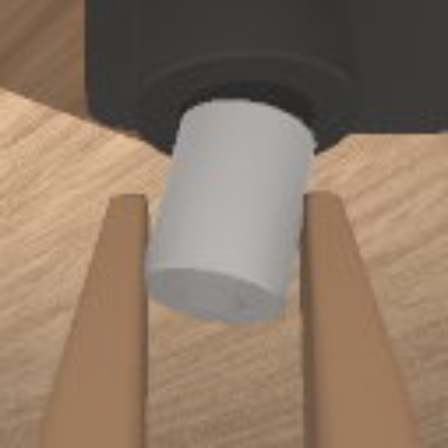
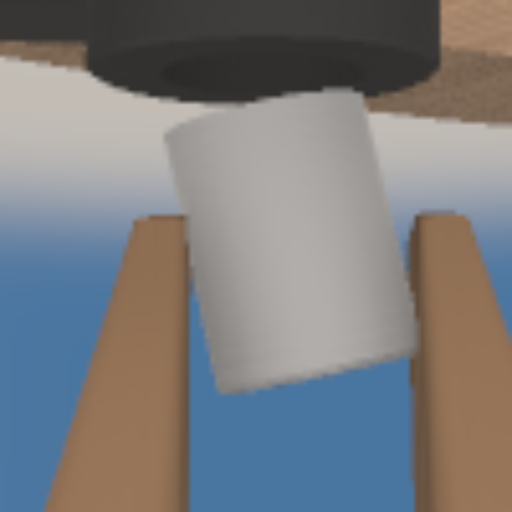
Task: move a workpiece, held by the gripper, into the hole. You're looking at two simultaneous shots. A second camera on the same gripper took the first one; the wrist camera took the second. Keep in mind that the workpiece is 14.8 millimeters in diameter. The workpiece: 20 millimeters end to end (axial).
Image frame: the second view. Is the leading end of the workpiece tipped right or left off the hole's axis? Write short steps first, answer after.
Leading end at (263, 118)
10 mm back along its center line: (292, 248)
If it were straight, that would be at (263, 251)
The difference has a component of 29.2 px right
At about 14.09 px/mm, that's 29.2 / 14.09 = 2.1 mm
Its tail end leans asin(2.1 / 10) = 12° that way, so its leading end points left
So: Left
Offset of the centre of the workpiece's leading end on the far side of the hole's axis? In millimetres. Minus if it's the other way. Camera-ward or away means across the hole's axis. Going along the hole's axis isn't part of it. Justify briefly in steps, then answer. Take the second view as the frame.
The second view: leading end at (263, 118), hole at (263, 74)
The first view: leading end at (247, 136), hole at (246, 117)
Let g be the gap along the axis, d the offset away from the second view's camera, and s the offset to the right in the second view
s ≈ 0.0 mm
In the second view it looks 3.2 mm out along the axis: 0.98 g + 0.2 d = 3.2
In the first view it looks 2.1 mm out along the axis: 0.86 g - 0.52 d - 0.02 s = 2.1
Solving: g = 3.1 mm, d = 1.0 mm
So: 1.0
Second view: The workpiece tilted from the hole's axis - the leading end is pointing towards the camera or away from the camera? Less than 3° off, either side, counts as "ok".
ok
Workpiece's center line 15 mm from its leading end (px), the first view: (220, 257)
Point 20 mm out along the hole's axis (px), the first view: (252, 280)
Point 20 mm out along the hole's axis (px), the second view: (263, 344)
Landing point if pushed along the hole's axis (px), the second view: (263, 77)
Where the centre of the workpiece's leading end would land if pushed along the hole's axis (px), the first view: (246, 113)
